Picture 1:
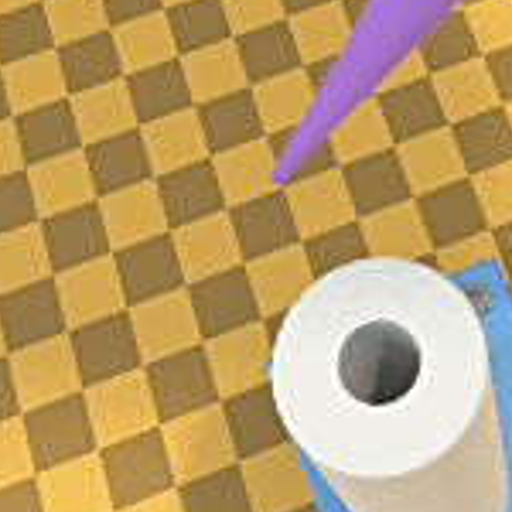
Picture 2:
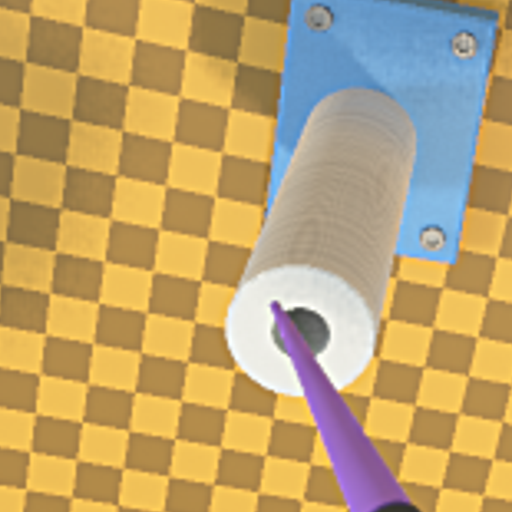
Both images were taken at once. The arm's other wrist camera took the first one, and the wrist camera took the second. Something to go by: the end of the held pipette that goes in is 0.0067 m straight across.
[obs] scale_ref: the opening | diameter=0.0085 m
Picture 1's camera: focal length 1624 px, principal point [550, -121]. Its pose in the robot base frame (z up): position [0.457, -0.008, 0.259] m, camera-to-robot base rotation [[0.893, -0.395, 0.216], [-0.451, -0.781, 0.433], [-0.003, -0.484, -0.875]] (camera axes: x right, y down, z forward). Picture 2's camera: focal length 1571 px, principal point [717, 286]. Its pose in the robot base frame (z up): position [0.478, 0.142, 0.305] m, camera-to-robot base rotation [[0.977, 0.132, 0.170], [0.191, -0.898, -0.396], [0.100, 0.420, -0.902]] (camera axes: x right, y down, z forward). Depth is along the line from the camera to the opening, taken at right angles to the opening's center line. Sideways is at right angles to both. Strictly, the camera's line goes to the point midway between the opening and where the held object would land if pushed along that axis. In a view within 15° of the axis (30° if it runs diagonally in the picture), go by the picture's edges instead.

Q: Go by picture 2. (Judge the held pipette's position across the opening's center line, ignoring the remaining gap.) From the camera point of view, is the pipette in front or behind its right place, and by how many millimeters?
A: In front, 13.9 mm

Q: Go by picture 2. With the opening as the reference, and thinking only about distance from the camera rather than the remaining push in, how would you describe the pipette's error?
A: Closer to the camera than the target

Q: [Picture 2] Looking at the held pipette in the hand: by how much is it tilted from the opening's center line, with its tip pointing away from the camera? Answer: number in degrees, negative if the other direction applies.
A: -1.3

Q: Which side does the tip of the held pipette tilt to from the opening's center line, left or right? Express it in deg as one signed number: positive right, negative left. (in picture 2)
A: -25.4

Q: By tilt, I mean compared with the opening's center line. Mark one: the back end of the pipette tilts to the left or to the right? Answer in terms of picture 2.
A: right

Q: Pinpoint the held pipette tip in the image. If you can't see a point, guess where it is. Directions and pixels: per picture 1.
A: [276, 177]

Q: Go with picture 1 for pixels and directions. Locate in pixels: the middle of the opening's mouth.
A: [379, 362]

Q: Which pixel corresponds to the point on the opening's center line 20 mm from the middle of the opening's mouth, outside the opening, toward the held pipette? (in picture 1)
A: [358, 312]

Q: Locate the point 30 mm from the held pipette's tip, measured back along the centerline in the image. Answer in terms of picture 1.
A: [387, 31]

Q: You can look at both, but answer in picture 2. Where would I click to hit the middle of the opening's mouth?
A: [300, 333]

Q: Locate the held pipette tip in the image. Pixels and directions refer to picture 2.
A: [274, 304]

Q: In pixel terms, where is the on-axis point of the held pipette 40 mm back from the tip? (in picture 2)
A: [372, 493]

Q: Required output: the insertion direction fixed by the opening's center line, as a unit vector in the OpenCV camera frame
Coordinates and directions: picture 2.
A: [-0.10, -0.42, 0.90]

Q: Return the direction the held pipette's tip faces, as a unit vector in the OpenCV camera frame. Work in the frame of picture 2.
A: [-0.48, -0.53, 0.70]

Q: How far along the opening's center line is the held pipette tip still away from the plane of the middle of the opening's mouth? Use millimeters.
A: 20.9 mm

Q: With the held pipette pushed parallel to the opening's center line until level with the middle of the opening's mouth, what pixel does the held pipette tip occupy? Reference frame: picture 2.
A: [297, 242]

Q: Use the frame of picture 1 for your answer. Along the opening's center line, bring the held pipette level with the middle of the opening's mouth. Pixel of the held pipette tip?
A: [307, 242]
